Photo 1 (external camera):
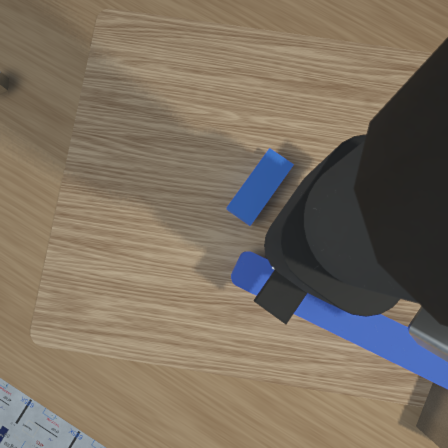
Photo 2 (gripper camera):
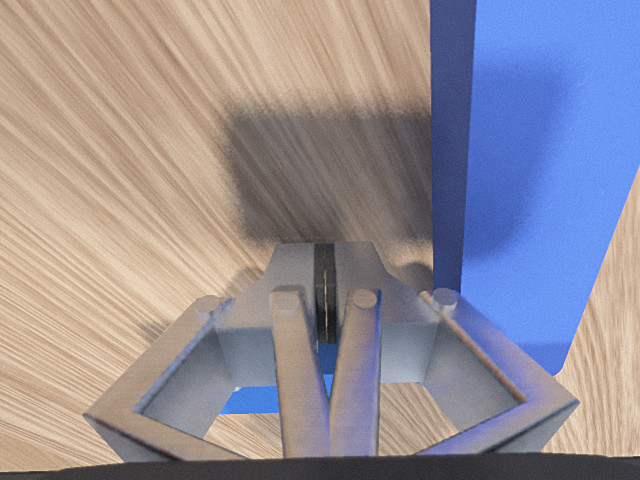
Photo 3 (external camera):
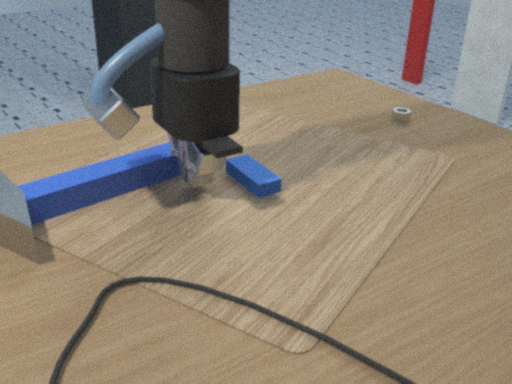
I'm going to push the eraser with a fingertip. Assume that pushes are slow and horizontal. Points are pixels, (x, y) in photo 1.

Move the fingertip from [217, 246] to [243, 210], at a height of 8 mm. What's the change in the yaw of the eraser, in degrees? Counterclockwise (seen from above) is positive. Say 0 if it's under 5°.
0
